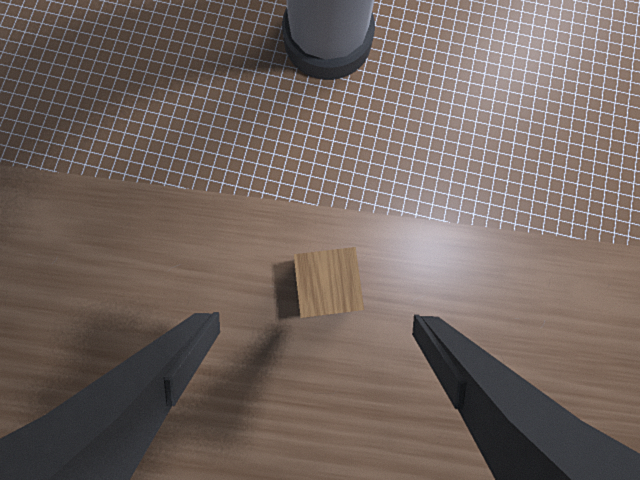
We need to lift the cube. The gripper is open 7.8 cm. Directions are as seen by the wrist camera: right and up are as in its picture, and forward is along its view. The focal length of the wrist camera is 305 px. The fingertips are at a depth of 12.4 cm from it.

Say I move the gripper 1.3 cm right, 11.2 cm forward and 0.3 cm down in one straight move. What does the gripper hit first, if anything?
Nothing

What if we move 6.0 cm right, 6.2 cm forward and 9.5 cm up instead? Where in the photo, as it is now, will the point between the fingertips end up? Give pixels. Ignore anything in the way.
[416, 139]

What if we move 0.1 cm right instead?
[319, 323]

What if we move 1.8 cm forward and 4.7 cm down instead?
[317, 415]

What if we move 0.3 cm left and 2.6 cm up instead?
[308, 258]
